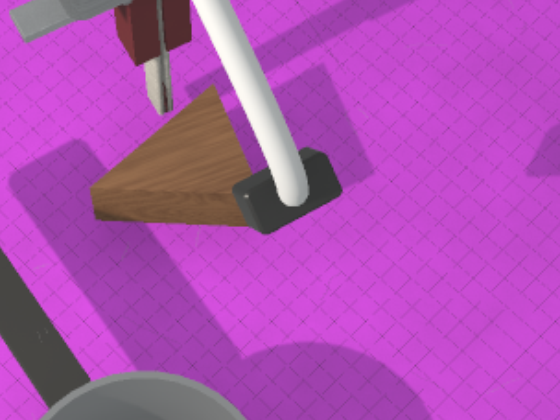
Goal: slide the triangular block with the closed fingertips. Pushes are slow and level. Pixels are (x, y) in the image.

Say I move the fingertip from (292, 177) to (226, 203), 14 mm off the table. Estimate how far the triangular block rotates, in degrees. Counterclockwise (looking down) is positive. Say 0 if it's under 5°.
-19
